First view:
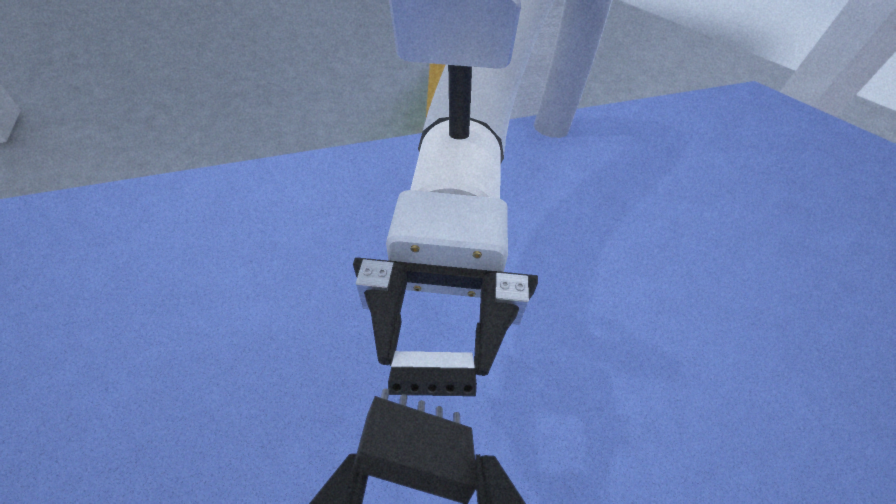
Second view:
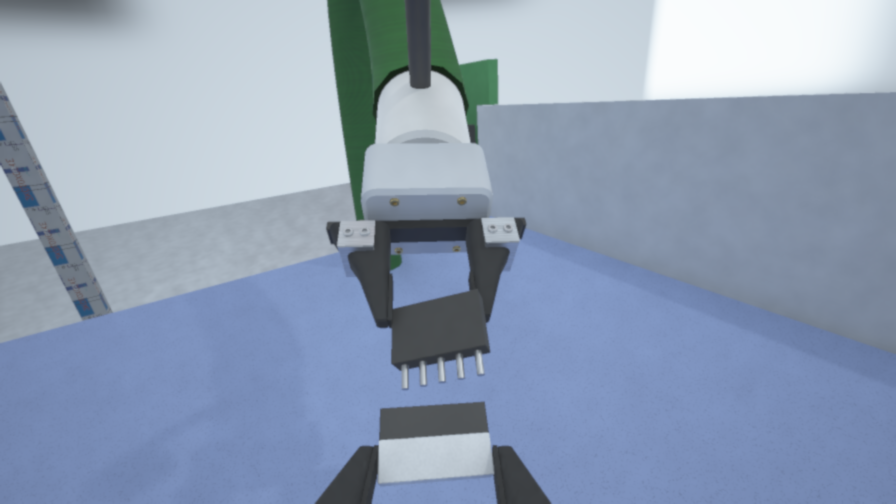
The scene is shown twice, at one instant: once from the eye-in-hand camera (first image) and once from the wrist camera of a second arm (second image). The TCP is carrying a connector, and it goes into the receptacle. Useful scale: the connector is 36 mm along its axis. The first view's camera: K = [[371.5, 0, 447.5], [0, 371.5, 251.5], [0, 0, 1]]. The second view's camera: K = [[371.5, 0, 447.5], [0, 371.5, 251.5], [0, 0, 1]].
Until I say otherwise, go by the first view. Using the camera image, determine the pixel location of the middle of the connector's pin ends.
(421, 403)
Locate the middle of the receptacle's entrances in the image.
(432, 388)
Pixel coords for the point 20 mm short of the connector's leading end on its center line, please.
(418, 440)
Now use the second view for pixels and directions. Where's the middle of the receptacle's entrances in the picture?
(432, 407)
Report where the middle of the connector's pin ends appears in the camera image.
(442, 382)
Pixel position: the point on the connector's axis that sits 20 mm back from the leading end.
(439, 336)
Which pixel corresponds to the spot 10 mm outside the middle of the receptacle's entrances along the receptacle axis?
(431, 381)
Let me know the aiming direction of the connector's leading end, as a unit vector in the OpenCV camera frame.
[0.08, 0.78, -0.62]
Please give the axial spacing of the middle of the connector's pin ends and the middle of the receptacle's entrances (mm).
9.6
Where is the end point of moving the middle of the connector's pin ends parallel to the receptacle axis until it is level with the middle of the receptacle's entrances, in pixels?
(444, 407)
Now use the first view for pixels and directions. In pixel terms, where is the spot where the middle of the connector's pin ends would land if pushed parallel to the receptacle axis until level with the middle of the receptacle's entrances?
(422, 388)
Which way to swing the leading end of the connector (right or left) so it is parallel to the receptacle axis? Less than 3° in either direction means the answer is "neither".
neither
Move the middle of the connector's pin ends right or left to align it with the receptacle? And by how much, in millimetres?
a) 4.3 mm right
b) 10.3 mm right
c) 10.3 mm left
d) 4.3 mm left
a
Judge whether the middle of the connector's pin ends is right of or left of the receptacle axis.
left
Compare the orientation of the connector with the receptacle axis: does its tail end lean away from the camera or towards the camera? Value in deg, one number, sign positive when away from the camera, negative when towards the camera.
0
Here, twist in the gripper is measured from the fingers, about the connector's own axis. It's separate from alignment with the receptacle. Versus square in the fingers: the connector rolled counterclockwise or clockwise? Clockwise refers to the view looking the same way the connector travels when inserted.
clockwise
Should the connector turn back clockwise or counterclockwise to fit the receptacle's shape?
counterclockwise
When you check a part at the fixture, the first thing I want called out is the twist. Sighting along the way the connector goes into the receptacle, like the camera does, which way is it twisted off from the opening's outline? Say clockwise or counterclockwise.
clockwise
